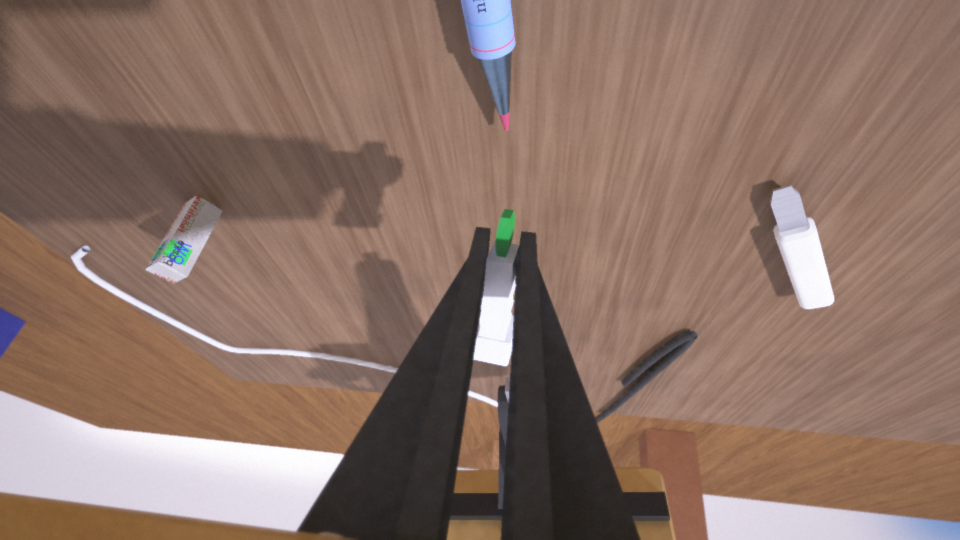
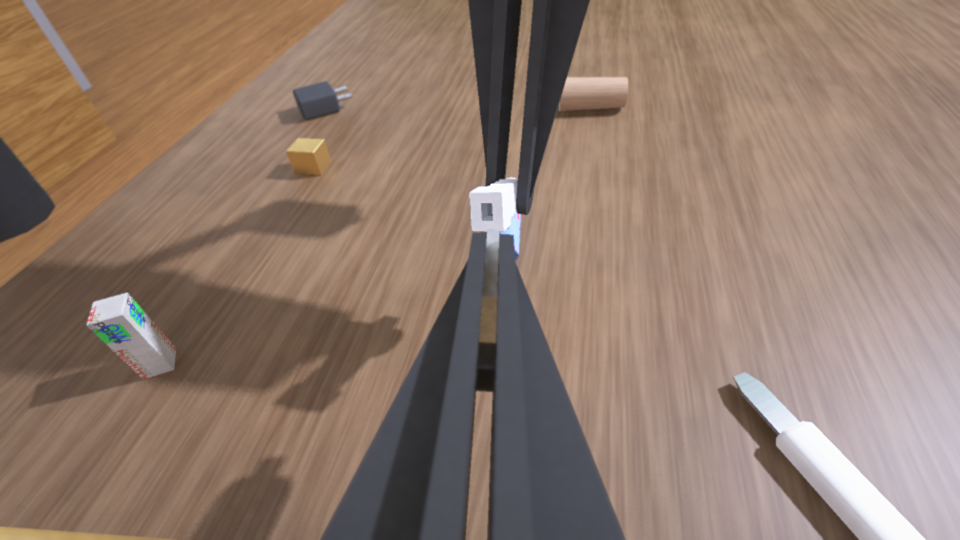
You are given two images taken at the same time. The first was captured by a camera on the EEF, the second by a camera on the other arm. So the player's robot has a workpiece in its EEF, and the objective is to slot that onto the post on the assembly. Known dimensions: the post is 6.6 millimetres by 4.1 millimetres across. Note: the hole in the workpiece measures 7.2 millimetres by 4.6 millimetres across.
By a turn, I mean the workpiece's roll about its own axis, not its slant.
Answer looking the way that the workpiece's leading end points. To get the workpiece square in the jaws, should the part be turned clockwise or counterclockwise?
counterclockwise
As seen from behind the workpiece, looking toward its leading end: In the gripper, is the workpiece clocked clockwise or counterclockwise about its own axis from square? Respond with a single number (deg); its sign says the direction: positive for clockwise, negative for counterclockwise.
7.8
